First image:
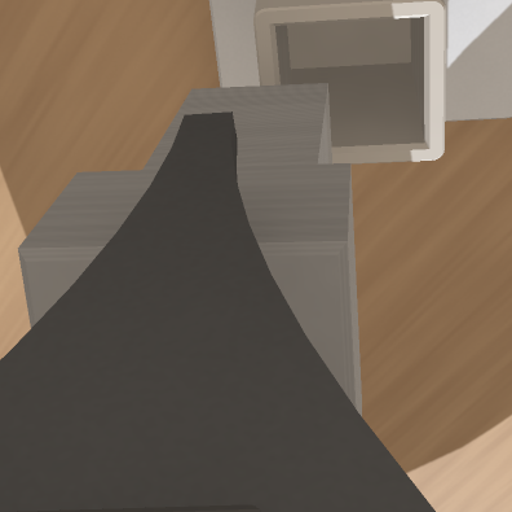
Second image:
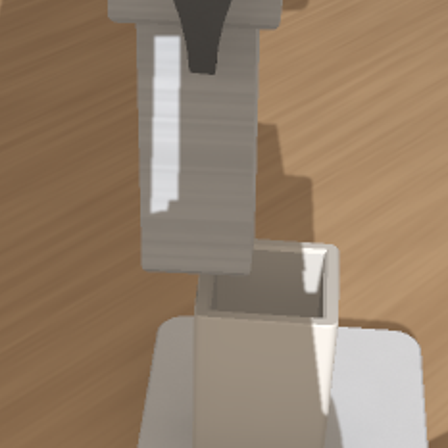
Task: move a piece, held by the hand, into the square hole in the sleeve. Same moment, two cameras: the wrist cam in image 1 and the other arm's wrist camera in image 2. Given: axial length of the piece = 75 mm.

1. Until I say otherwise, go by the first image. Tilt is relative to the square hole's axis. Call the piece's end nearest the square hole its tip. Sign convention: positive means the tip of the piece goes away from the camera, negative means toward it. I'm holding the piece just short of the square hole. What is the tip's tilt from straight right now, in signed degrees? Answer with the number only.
14
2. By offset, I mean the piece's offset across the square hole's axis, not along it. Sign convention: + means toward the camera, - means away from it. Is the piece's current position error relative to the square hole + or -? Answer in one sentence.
The error is -.
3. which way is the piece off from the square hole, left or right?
left
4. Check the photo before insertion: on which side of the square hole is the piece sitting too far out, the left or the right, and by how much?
The left, 15 mm
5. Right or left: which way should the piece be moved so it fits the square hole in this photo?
right
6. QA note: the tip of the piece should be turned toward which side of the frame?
Left
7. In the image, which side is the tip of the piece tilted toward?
Right
